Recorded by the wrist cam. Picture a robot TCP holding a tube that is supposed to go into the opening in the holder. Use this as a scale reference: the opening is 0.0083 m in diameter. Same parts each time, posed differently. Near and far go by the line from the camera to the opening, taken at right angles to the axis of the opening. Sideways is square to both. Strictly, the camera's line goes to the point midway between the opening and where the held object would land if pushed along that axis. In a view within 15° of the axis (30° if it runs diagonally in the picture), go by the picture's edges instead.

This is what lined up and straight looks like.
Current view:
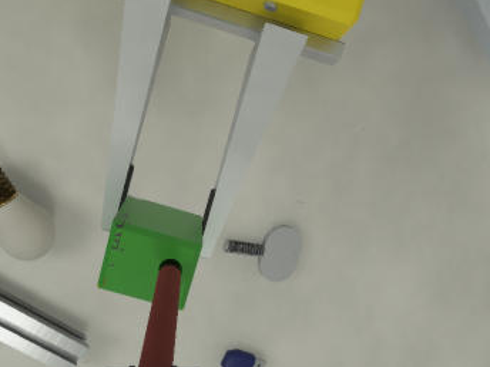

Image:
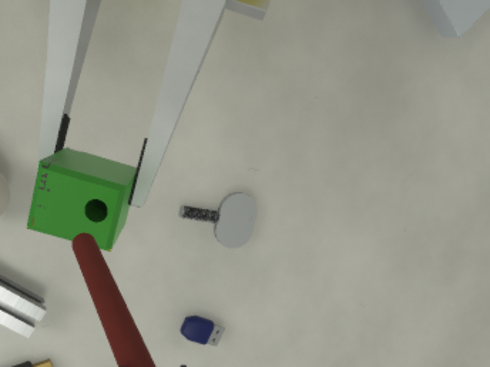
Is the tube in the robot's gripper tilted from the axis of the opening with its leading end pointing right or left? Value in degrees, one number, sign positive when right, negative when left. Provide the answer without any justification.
-18
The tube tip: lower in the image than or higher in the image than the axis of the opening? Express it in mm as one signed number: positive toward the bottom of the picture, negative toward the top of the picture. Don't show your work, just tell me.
5.4
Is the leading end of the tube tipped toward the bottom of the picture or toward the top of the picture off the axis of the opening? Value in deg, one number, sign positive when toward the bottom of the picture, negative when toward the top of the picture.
-9
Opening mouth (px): [96, 210]
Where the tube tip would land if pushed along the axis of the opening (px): [97, 225]
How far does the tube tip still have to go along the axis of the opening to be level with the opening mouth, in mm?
Hard to tell from nearly end-on: about 19 to 44 mm. A look from the side would help.

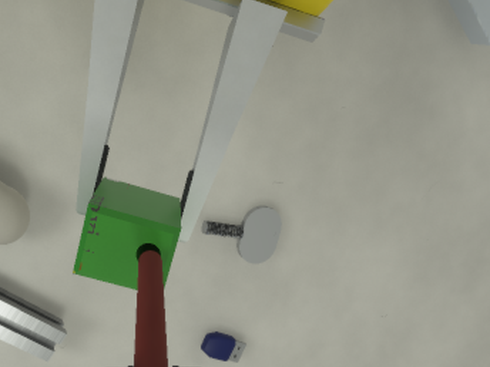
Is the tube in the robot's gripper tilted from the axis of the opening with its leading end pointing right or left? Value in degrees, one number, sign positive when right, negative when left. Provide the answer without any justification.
-2
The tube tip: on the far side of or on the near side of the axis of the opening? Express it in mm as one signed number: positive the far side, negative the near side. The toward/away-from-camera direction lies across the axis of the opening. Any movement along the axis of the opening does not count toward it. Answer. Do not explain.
1.0
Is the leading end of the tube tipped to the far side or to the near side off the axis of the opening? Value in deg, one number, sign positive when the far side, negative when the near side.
-2
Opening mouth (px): [148, 255]
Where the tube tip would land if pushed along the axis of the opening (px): [150, 258]
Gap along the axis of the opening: 4.1 mm

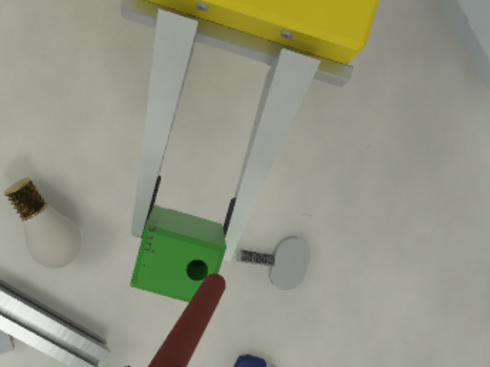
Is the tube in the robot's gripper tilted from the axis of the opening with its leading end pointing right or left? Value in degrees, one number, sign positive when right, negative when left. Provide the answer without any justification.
10
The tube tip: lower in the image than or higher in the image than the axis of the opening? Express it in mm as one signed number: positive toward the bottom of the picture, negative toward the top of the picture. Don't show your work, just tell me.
-2.5
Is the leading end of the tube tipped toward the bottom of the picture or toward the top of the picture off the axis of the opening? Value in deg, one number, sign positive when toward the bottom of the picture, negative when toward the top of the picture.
0
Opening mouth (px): [197, 270]
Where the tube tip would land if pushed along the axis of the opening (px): [212, 263]
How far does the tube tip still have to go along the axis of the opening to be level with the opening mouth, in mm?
Hard to tell from nearly end-on: about 20 to 46 mm. A look from the side would help.

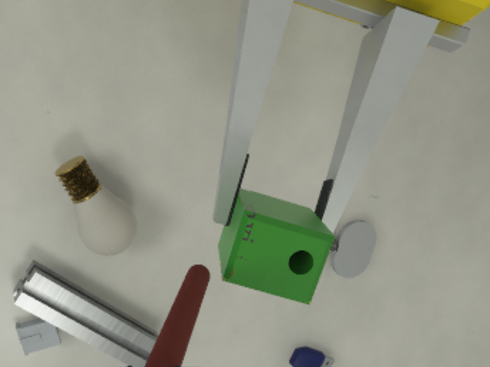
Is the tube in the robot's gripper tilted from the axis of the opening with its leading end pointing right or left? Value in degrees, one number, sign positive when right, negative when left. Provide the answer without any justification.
6
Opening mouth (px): [301, 262]
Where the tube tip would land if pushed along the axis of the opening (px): [198, 274]
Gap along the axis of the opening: 1.4 mm

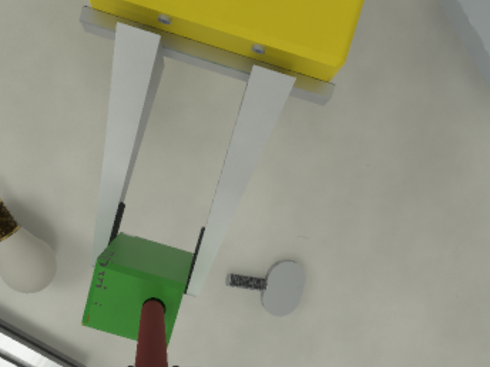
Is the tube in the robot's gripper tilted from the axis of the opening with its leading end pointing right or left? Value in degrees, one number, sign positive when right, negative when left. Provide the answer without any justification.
-3
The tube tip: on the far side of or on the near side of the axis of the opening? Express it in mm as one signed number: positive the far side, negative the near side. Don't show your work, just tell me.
0.0
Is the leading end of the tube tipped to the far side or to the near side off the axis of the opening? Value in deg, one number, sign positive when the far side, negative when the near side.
8
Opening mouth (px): [153, 309]
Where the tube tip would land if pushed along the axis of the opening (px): [153, 309]
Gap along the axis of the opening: 3.3 mm
